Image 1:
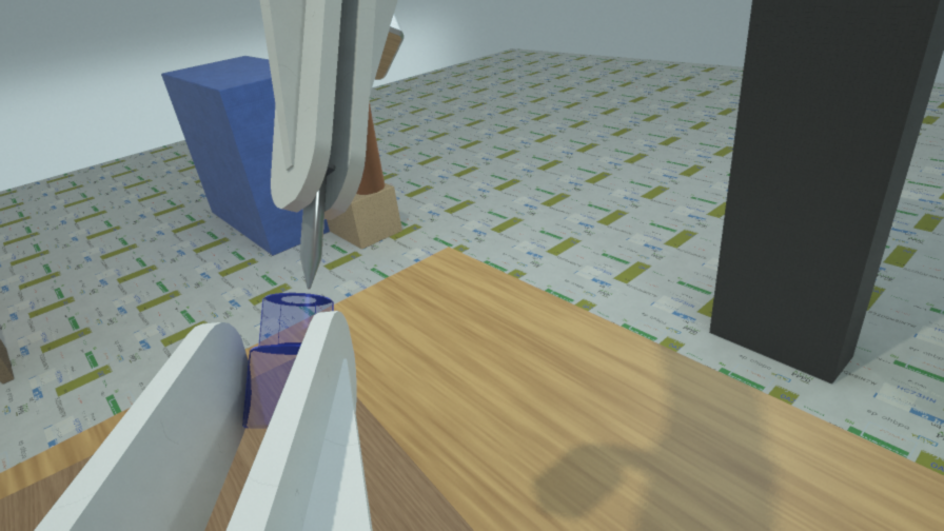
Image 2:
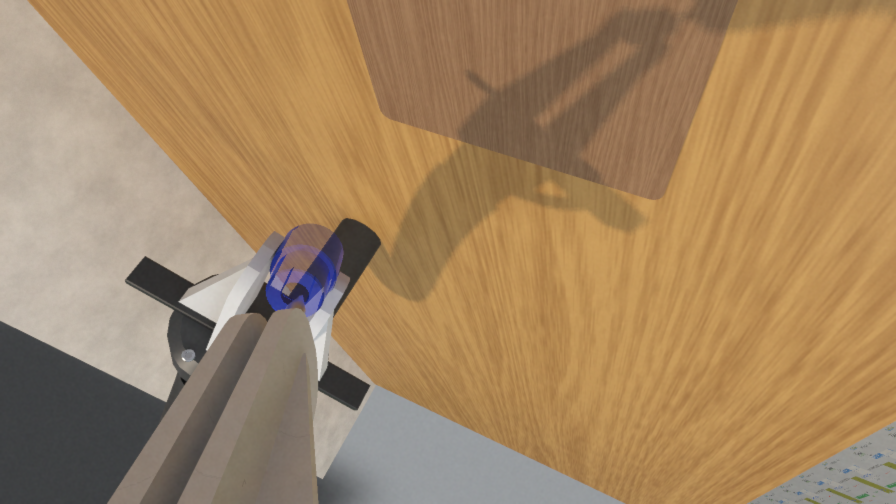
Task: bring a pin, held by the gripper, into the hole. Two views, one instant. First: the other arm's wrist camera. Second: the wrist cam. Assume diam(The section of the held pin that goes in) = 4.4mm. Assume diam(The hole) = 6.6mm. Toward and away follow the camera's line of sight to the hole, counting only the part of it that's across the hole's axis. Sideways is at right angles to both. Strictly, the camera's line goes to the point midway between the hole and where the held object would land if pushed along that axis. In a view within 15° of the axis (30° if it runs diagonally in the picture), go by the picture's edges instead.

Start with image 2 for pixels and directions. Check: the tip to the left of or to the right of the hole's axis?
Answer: Right
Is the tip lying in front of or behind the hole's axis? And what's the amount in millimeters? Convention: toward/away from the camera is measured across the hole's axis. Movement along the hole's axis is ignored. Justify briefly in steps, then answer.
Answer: Image 2: tip at (301, 295), hole at (294, 294)
Image 1: tip at (308, 288), hole at (299, 299)
Let g be the gap along the axis, d the offset away from image 2's camera, and s the offset to the right in image 2
s ≈ 1.5 mm
In image 2 it looks -0.3 mm out along the axis: 0.54 g + 0.84 d - 0.01 s = -0.3
In image 1 it looks 2.4 mm out along the axis: 0.98 g + 0.21 d + 0.03 s = 2.4
Solving: g = 2.9 mm, d = -2.2 mm
=> In front, 2.2 mm
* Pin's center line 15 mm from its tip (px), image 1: (313, 218)
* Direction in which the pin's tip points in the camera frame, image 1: [0.02, 0.96, -0.28]
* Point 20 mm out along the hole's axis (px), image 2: (274, 345)
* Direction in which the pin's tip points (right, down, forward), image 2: [-0.06, -0.43, 0.90]
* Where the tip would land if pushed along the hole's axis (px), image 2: (303, 289)
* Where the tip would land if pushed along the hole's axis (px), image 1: (307, 302)
